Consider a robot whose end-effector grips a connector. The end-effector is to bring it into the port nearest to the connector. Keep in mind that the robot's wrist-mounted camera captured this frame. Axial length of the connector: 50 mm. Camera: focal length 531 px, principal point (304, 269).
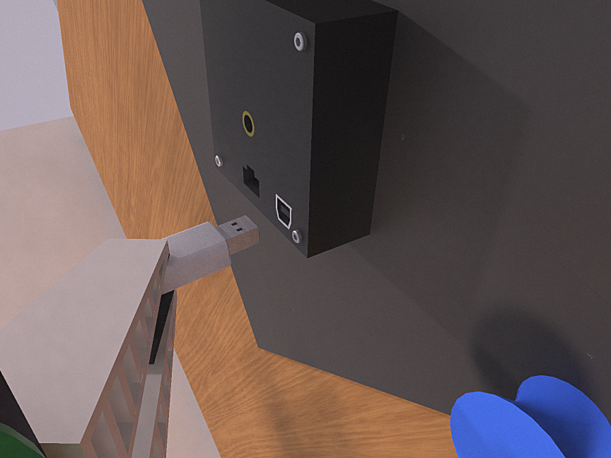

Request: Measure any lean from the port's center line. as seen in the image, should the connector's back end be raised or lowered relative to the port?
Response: it should be raised.

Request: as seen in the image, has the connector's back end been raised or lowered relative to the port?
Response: it's been lowered.

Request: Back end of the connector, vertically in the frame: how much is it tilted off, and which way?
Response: 3°, down

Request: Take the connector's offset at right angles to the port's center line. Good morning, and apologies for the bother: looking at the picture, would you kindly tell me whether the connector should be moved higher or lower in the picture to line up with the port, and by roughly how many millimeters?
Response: Higher, by 2.2 mm
